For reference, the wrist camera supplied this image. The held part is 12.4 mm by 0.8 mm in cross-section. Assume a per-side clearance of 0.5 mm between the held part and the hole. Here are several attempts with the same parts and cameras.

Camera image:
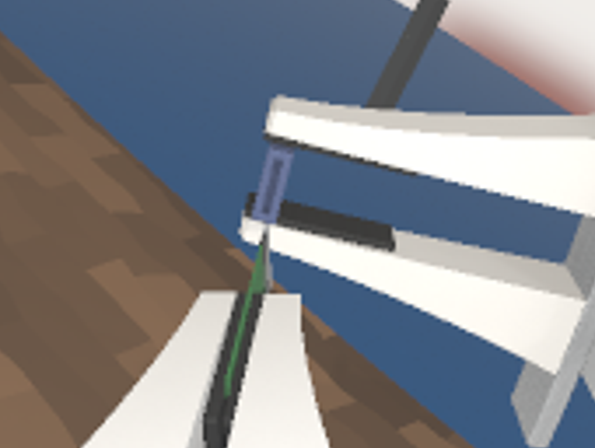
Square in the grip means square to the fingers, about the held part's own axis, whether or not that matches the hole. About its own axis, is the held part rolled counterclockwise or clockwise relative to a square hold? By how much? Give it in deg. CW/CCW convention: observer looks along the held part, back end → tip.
0°
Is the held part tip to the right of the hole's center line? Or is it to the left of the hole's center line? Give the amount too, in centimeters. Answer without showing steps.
0.3 cm right
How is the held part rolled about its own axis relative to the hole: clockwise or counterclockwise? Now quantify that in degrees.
15° counterclockwise
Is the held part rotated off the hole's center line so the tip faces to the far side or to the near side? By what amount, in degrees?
0°
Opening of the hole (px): (271, 187)
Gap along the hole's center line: 3.5 cm

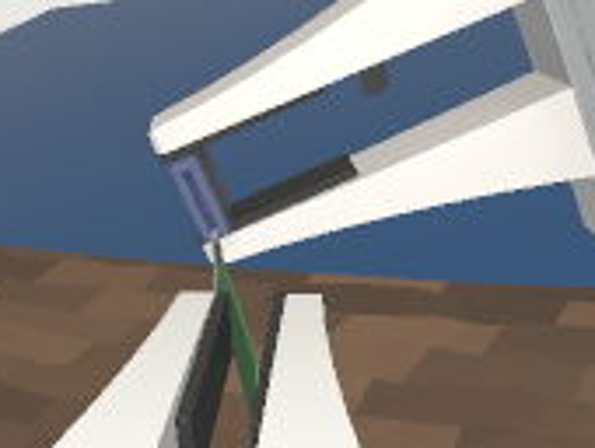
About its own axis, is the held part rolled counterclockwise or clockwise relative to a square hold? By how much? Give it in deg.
1° counterclockwise
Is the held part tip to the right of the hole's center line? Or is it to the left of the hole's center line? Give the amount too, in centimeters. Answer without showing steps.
0.3 cm right
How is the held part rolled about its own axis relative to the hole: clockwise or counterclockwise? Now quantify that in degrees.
22° clockwise
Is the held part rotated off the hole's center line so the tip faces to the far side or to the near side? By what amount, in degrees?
2° to the far side
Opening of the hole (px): (199, 201)
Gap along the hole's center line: 1.5 cm

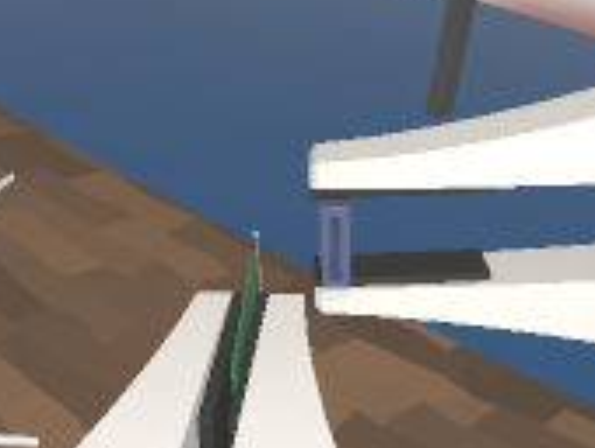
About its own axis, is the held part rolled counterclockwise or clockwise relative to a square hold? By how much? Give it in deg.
0°
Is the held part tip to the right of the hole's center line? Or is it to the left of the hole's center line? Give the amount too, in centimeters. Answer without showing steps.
1.4 cm left
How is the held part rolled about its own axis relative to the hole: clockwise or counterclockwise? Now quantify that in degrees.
1° clockwise
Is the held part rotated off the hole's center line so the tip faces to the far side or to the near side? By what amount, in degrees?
4° to the far side
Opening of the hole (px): (335, 249)
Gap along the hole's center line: 0.7 cm
